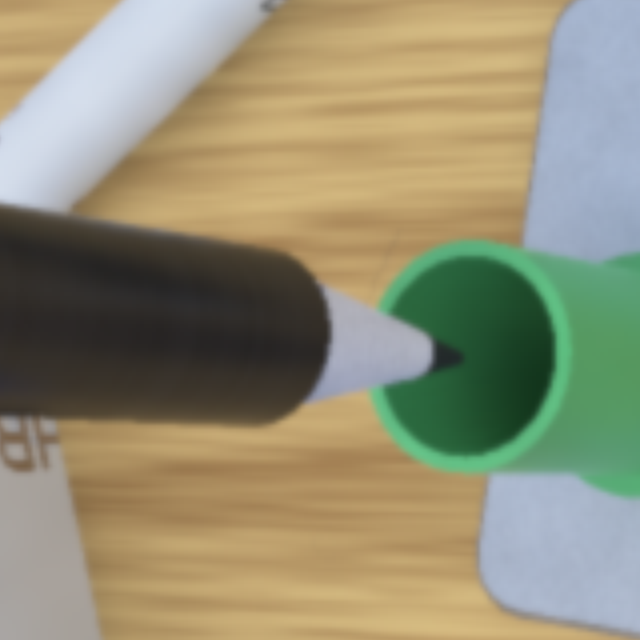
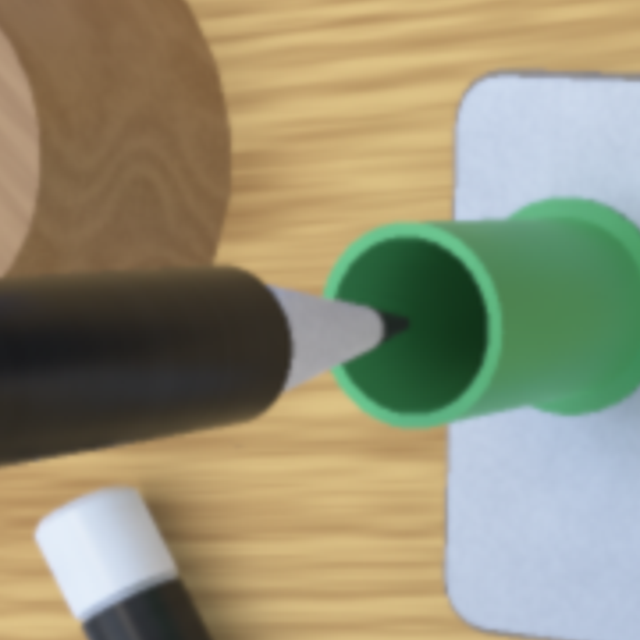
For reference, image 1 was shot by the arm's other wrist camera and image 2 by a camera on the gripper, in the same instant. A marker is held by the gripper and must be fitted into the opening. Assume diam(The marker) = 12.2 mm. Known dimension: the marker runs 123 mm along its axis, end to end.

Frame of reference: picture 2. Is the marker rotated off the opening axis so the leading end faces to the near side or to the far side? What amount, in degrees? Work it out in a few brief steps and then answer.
Leading end at (403, 323)
50 mm back along its center line: (26, 369)
If it were straight, that would be at (25, 368)
The difference has a component of 0.6 px to the near side
At about 12.33 px/mm, that's 0.6 / 12.33 = 0.0 mm
Its tail end leans asin(0.0 / 50) = 0° that way
Answer: 0 deg
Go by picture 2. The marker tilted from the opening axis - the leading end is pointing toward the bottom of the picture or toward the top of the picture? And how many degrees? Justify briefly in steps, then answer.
Leading end at (403, 323)
50 mm back along its center line: (26, 369)
If it were straight, that would be at (25, 368)
The difference has a component of 0.4 px toward the bottom of the picture
At about 15.27 px/mm, that's 0.4 / 15.27 = 0.0 mm
Its tail end leans asin(0.0 / 50) = 0° that way
Answer: 0 deg
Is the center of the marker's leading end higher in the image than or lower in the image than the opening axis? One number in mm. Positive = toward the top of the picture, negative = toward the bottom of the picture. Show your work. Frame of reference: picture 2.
Leading end at (403, 323), opening at (409, 326)
Gap along the axis ≈ 1.2 mm
Pushed straight in, it lands at (410, 322)
Its miss has a component of 3.1 px toward the top of the picture
Scale that way ≈ 11.42 px/mm
Offset = 3.1 / 11.42 = 0.3 mm
Answer: 0.3
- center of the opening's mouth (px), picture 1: (466, 355)
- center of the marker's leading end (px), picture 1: (456, 358)
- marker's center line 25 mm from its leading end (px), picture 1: (274, 339)
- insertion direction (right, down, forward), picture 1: [0.36, 0.12, 0.93]
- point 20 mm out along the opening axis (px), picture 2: (284, 341)
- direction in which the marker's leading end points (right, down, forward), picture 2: [0.36, -0.13, 0.93]
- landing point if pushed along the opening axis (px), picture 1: (464, 359)
